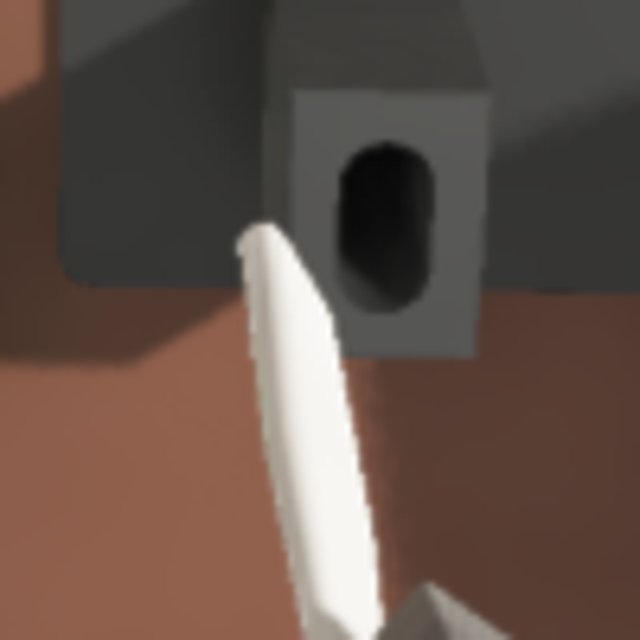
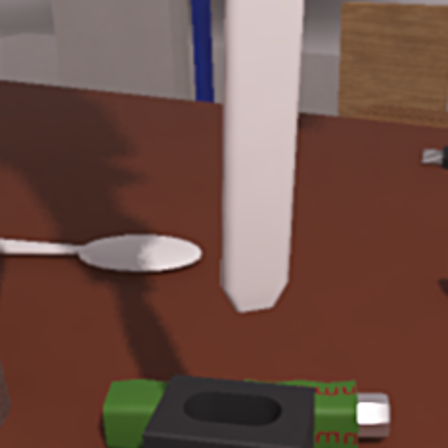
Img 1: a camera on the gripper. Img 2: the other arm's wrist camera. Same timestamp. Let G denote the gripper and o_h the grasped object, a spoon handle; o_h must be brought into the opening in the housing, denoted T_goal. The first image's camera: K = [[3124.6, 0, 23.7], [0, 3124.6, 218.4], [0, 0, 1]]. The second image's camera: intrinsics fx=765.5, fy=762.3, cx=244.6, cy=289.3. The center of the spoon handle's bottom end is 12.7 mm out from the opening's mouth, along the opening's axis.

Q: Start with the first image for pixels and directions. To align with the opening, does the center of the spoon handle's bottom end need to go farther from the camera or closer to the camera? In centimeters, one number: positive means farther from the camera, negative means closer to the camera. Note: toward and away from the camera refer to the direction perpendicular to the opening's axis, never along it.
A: 0.35

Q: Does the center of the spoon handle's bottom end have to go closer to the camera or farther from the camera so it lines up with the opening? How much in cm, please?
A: 0.35 cm farther

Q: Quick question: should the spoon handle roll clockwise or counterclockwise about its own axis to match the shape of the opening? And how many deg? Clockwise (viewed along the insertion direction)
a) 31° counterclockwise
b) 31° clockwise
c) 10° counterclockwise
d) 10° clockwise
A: b

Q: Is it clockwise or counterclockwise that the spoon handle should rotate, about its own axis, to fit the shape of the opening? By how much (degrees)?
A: 31° clockwise

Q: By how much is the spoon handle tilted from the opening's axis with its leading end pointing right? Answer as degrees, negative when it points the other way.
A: -1

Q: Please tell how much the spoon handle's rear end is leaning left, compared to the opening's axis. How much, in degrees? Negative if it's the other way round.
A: -1

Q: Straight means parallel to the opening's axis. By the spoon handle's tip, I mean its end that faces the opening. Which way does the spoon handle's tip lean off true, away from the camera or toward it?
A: Away

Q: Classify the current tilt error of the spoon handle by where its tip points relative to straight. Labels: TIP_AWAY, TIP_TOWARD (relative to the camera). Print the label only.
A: TIP_AWAY

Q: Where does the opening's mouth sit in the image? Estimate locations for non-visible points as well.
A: [384, 228]

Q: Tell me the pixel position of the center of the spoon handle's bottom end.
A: [282, 265]

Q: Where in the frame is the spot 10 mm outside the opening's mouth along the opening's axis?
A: [395, 276]

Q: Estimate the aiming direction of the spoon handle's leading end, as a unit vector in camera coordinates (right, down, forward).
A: [0.03, -0.32, 0.95]

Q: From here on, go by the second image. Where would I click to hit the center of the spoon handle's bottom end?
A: [254, 306]

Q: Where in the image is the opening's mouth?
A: [232, 408]

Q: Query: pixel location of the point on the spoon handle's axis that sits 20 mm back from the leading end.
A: [258, 180]

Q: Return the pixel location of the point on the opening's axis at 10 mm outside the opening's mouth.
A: [230, 350]

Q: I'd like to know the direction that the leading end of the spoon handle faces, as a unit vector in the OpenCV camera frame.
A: [-0.02, 0.89, 0.46]

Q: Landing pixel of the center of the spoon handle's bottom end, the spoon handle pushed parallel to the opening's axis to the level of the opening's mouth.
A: [255, 377]

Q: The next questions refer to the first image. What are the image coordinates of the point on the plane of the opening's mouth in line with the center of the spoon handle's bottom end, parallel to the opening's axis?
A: [275, 205]
